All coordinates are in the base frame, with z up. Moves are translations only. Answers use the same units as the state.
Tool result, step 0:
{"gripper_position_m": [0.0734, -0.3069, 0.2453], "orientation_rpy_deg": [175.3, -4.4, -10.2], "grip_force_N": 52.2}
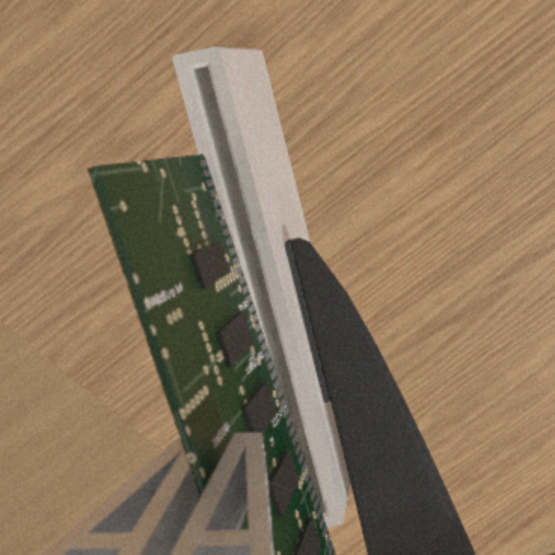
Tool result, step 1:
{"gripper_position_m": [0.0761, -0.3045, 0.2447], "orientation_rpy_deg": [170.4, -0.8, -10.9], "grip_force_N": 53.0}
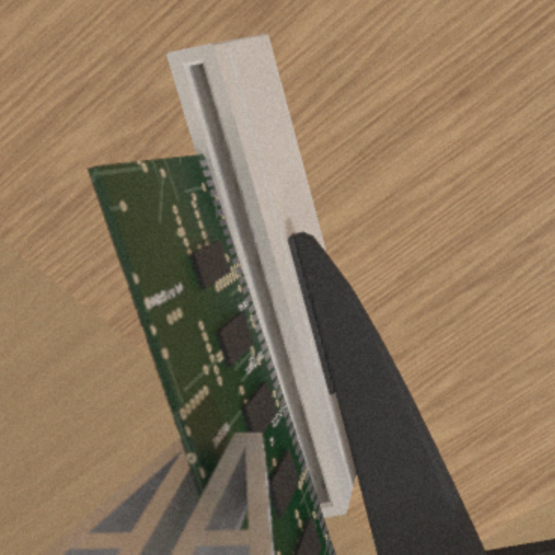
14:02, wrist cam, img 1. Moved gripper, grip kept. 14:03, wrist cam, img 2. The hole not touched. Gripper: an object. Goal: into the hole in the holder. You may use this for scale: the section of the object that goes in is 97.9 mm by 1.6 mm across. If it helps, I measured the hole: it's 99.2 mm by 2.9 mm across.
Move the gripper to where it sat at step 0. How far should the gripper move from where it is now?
[-0.0027, -0.0024, 0.0006]

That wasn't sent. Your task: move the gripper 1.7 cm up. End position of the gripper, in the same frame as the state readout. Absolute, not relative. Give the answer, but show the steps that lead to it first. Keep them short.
Now at [0.0761, -0.3045, 0.2447]
Move by [0.0000, 0.0000, 0.0170]
x: 0.0761 + 0.0000 = 0.0761
y: -0.3045 + 0.0000 = -0.3045
z: 0.2447 + 0.0170 = 0.2617
Answer: [0.0761, -0.3045, 0.2617]
